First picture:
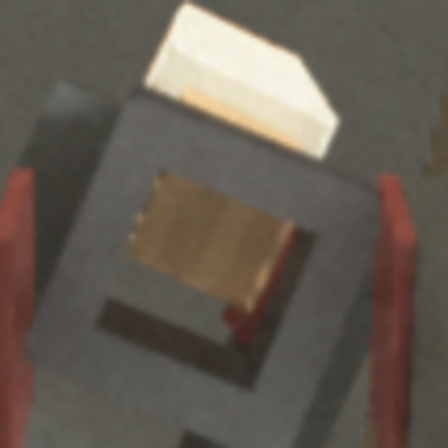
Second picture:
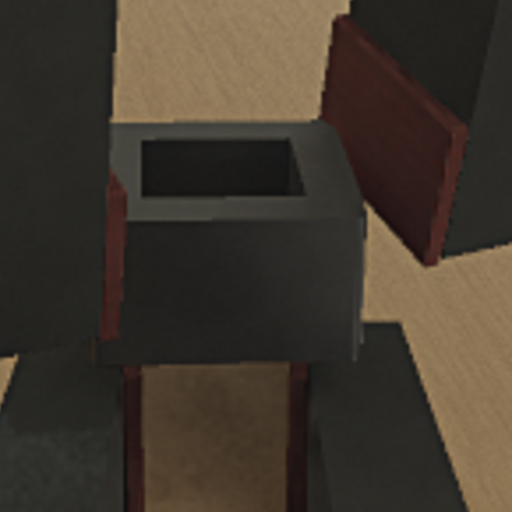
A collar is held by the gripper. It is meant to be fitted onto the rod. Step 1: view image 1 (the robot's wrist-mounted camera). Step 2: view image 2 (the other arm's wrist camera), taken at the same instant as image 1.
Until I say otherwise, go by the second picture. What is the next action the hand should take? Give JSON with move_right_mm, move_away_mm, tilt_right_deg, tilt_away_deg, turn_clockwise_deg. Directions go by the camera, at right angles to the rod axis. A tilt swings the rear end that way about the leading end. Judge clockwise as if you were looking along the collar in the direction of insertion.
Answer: {"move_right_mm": -0.3, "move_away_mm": 3.0, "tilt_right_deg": 0, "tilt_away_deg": -1, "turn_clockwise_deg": 3}

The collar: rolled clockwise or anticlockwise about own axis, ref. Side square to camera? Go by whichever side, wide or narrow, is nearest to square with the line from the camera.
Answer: Anticlockwise

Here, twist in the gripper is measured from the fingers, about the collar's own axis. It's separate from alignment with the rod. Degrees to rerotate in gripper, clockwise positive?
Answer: -22.0°

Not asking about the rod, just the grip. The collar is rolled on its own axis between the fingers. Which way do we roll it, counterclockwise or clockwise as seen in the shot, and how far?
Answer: Counterclockwise, 22.0°

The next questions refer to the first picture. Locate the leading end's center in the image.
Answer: (204, 251)

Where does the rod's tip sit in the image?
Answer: (215, 216)

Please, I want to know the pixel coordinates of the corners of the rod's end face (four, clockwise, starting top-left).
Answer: (185, 128), (303, 186), (245, 303), (128, 246)

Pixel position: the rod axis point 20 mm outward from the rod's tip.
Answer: (216, 258)

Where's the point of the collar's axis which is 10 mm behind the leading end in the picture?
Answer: (206, 271)

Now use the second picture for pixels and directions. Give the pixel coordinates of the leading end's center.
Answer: (218, 302)

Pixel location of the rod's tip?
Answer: (215, 306)

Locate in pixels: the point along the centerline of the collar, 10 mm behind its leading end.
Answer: (219, 208)

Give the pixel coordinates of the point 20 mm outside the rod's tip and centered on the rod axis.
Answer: (215, 119)

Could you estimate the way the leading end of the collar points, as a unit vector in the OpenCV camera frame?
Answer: [-0.01, 0.92, 0.38]

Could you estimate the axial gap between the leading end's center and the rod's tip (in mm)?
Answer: 2 mm

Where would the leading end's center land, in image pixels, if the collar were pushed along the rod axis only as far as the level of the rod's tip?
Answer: (218, 321)

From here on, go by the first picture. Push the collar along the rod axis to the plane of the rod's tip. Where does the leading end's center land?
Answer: (204, 246)

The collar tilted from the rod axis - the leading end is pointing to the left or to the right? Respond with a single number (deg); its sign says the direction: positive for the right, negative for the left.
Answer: -0.9
